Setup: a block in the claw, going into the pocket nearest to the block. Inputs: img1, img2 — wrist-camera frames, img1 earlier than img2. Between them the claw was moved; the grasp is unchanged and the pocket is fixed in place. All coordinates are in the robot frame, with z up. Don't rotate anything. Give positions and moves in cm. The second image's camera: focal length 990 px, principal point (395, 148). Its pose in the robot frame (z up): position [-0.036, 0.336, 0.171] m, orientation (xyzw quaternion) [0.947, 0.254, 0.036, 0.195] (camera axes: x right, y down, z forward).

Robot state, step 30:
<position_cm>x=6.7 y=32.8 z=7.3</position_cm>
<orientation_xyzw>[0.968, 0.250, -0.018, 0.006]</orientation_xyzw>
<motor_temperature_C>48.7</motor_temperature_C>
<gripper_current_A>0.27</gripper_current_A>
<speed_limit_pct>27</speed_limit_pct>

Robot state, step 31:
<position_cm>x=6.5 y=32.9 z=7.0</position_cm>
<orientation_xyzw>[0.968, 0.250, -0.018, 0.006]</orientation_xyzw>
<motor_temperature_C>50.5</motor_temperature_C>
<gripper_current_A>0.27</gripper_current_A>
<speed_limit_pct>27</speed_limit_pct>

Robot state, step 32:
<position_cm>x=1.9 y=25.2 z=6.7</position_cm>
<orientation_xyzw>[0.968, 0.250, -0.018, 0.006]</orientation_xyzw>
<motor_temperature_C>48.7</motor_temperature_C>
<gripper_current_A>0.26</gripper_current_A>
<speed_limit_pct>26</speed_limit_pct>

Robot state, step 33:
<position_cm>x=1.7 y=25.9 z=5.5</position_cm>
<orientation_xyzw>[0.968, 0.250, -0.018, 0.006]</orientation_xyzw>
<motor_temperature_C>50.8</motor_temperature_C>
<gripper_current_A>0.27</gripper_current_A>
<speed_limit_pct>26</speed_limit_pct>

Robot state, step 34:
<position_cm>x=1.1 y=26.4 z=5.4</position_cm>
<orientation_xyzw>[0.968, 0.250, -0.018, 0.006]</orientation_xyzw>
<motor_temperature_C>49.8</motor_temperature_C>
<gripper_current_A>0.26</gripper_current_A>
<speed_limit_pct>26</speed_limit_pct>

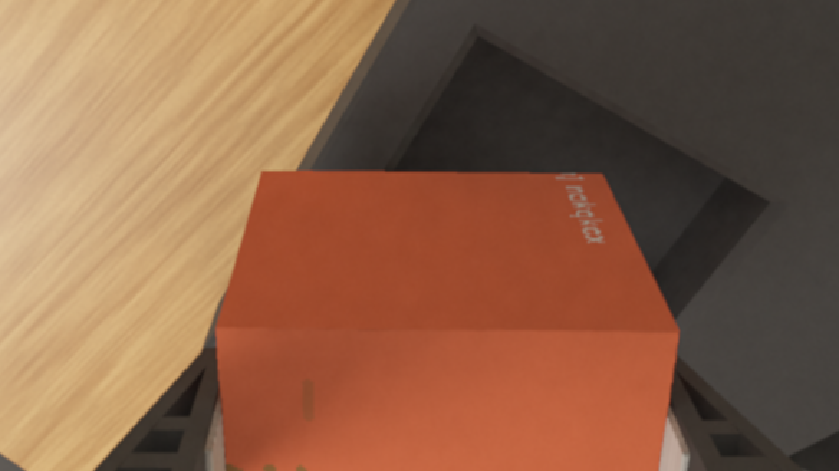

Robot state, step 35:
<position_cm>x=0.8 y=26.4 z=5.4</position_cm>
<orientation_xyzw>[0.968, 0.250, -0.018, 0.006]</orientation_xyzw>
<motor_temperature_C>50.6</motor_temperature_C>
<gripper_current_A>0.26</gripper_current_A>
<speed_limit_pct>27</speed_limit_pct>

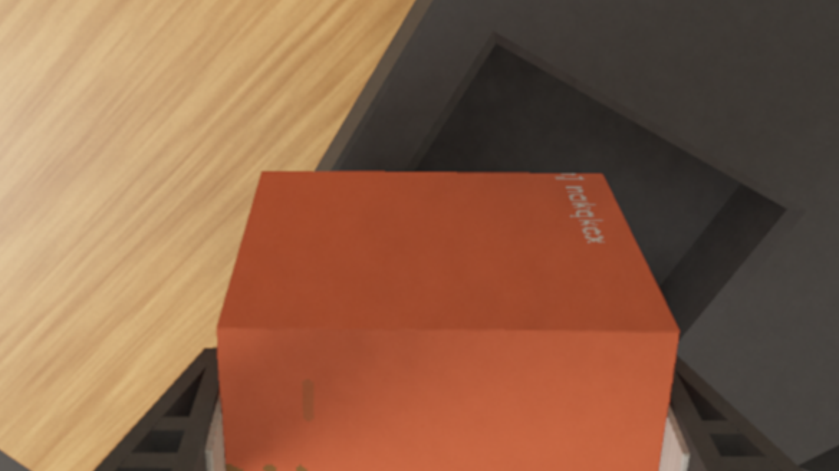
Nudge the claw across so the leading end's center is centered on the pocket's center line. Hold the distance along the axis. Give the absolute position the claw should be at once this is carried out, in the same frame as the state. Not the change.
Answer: x=3.1 y=28.0 z=5.4

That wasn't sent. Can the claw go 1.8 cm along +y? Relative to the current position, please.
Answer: x=0.0 y=1.8 z=0.0

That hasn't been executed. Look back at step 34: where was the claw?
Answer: x=1.1 y=26.4 z=5.4

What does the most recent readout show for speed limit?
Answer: 27%
